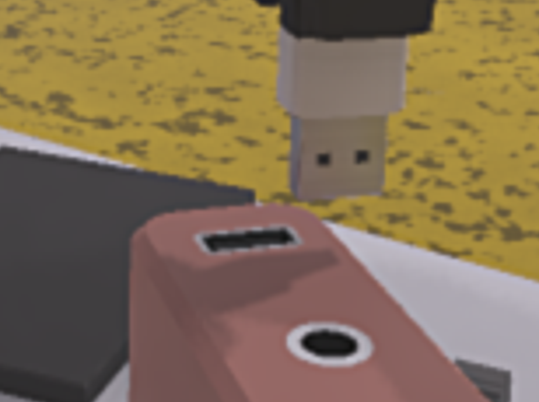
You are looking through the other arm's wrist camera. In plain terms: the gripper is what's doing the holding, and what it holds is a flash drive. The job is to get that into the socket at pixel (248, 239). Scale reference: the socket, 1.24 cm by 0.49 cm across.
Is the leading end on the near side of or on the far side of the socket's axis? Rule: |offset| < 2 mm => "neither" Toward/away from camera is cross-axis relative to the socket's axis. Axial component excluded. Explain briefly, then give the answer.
Leading end at [335, 192], socket at [248, 239]
Gap along the axis ≈ 7.9 mm
Pushed straight in, it lands at [332, 246]
Its miss has a component of 1.4 px to the near side
Scale that way ≈ 3.19 px/mm
Offset = 1.4 / 3.19 = 0.4 mm
Answer: neither
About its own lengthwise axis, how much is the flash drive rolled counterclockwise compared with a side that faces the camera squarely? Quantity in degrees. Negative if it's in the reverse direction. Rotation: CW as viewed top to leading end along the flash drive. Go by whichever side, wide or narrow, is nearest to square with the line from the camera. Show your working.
Across its leading end, its midline runs from [292, 195] to [378, 188]
Square to the camera, that would run from [290, 188] to [381, 195]
So it's rolled about 21° counterclockwise
Answer: 21
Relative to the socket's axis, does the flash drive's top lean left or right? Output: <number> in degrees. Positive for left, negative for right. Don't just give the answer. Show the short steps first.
Leading end at [335, 192]
20 mm back along its center line: [342, 48]
If it were straight, that would be at [342, 48]
The difference has a component of 0.0 px right
At about 7.76 px/mm, that's 0.0 / 7.76 = 0.0 mm
Its top leans asin(0.0 / 20) = 0° that way
Answer: 0
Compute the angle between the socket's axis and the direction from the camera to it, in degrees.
65
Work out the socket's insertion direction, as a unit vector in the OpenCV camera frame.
[-0.01, 0.97, 0.22]
